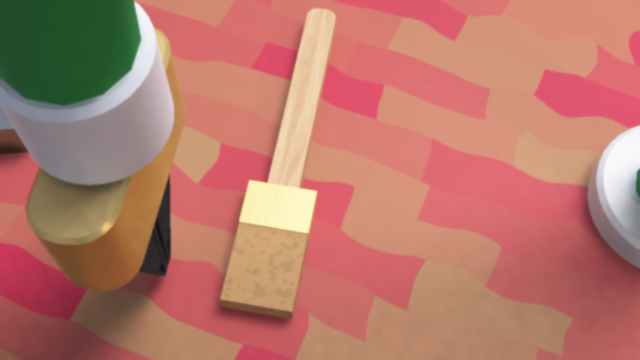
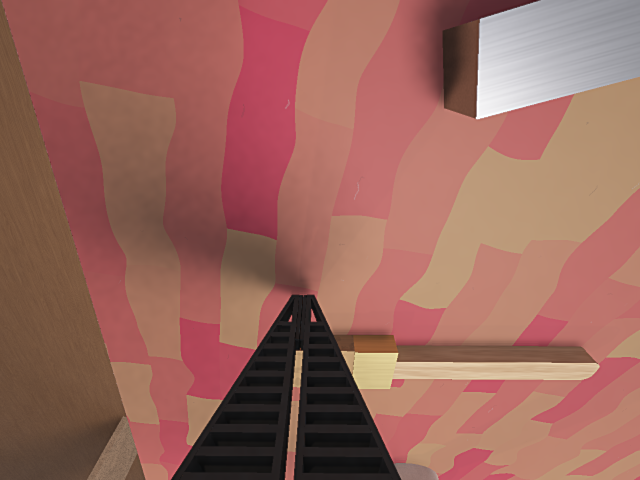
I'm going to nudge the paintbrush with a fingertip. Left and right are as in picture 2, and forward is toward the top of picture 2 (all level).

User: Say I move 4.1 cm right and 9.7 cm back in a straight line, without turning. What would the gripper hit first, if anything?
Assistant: The paintbrush
